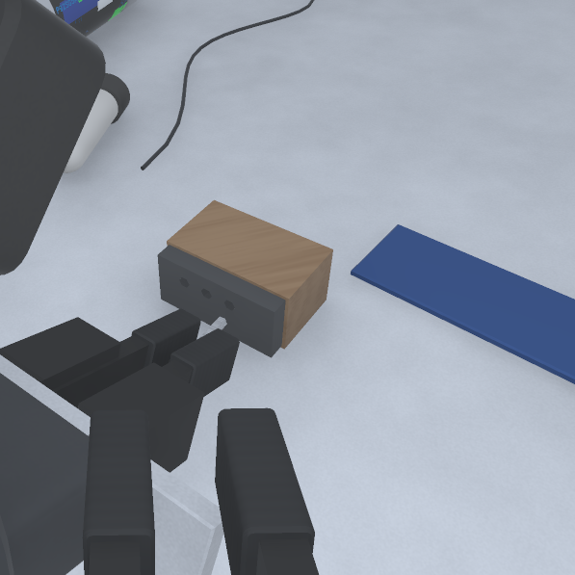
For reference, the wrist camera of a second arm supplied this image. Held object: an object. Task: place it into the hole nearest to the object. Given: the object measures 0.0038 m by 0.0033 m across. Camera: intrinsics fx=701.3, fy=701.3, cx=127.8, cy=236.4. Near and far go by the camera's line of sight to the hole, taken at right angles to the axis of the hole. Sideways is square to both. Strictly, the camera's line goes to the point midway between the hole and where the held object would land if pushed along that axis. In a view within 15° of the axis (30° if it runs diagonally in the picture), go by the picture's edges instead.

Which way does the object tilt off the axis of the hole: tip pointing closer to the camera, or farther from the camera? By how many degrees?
21.2° farther
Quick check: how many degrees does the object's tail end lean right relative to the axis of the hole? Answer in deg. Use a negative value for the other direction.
0.4
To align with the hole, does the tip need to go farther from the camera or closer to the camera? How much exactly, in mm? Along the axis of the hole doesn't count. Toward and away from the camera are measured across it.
1 mm farther
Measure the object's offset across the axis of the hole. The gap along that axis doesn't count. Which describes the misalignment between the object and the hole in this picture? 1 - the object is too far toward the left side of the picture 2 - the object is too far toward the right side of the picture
2
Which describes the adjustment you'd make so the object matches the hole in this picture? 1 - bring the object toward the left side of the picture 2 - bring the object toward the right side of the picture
1
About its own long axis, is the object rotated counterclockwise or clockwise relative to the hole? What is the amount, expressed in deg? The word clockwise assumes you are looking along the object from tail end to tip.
Hard to tell from this view: probably between 30.0° clockwise and 5.0° counterclockwise. I'd look again from closer, or from another side.
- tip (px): (221, 321)
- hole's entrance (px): (229, 305)
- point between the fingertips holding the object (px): (204, 343)
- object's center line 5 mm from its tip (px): (215, 328)
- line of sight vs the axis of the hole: 54.6°
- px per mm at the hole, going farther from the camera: 1.8
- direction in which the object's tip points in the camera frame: [0.50, -0.32, 0.81]
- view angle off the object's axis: 34.8°
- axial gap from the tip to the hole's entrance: 7 mm
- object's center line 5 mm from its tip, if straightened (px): (212, 331)
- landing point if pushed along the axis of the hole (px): (235, 307)
